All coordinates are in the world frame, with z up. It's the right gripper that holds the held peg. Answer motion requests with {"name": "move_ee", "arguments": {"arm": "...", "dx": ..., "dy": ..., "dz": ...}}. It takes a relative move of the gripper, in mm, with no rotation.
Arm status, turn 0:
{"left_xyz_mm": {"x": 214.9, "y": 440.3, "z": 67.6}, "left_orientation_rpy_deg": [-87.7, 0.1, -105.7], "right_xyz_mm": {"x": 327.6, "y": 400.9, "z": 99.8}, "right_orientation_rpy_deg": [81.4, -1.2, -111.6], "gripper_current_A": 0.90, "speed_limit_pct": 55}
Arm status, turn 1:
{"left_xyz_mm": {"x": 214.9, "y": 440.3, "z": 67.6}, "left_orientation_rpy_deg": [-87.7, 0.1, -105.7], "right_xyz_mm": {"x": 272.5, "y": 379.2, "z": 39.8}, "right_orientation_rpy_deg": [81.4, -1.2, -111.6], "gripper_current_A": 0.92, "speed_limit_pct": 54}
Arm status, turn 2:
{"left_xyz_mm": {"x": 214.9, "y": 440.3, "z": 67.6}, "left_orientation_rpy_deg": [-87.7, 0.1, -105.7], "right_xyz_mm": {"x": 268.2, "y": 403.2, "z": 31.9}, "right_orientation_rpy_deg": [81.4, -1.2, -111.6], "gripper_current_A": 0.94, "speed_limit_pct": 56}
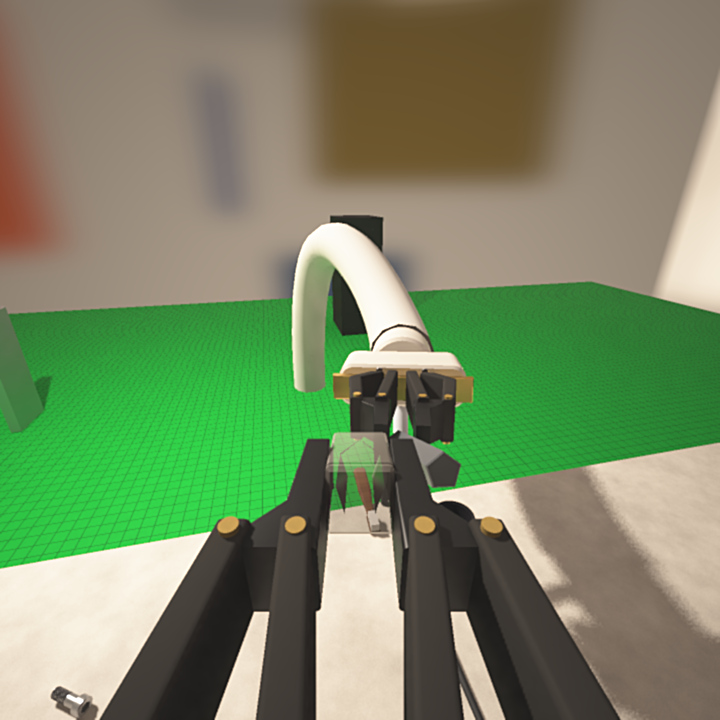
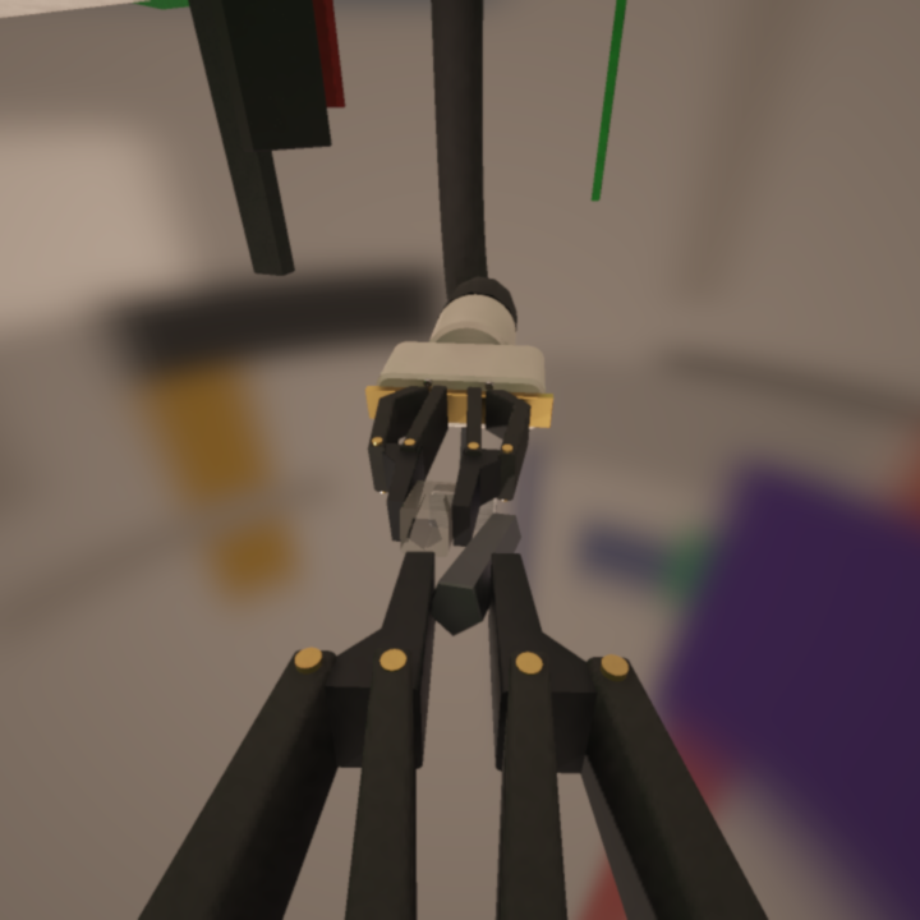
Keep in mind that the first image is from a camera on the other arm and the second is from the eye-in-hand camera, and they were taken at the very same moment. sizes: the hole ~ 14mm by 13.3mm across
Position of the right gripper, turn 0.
{"x": 327.6, "y": 400.9, "z": 99.8}
